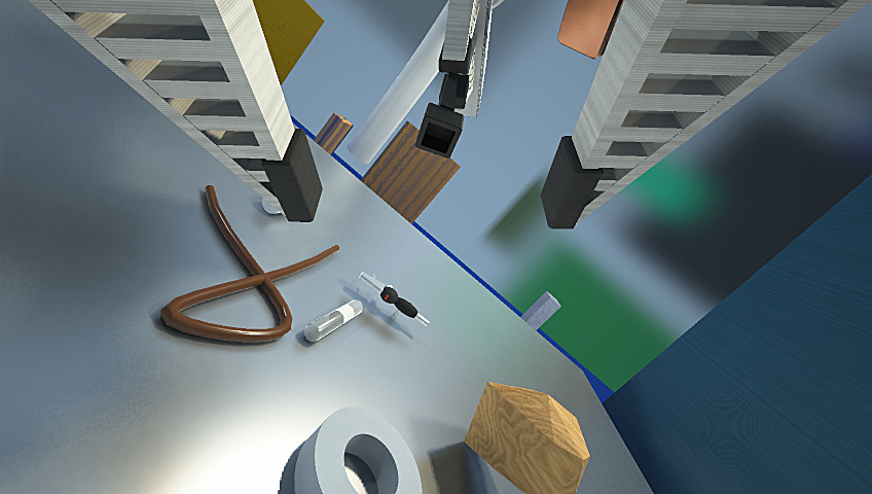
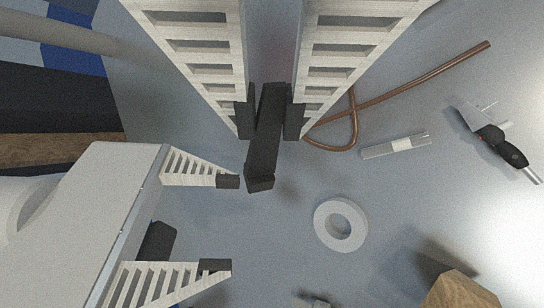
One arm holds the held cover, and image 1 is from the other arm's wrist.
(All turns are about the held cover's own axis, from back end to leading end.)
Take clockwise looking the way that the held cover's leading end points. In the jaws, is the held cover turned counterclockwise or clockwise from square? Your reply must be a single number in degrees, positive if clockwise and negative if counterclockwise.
-18
